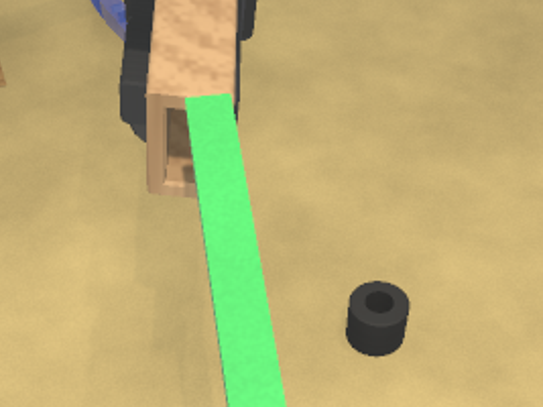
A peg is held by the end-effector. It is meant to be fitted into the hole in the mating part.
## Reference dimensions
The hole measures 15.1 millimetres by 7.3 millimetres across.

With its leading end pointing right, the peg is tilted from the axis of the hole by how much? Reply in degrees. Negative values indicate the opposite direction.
-8
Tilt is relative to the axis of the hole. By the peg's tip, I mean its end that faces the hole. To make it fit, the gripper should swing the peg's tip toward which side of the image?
Right
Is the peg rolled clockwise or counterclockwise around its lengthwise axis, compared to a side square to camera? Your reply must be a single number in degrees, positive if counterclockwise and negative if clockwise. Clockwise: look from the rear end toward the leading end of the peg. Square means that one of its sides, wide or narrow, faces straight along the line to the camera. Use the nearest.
-3
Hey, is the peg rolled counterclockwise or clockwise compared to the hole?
counterclockwise
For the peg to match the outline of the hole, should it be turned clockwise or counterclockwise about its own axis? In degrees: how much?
8 degrees clockwise
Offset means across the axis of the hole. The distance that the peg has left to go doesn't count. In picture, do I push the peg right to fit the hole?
No
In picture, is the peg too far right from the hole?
Yes
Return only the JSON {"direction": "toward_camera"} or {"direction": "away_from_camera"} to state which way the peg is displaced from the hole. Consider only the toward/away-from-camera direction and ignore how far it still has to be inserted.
{"direction": "toward_camera"}
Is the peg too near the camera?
Yes
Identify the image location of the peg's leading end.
[211, 135]
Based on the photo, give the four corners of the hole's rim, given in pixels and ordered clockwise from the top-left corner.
[166, 110], [212, 115], [207, 186], [165, 182]
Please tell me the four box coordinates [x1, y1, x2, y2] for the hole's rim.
[165, 110, 212, 186]
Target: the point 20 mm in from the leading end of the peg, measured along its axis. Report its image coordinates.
[226, 229]
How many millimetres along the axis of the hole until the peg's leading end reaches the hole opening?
3.4 mm
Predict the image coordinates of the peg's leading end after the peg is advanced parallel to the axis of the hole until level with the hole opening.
[212, 120]
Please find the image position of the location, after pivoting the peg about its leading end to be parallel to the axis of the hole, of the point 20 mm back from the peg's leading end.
[207, 229]
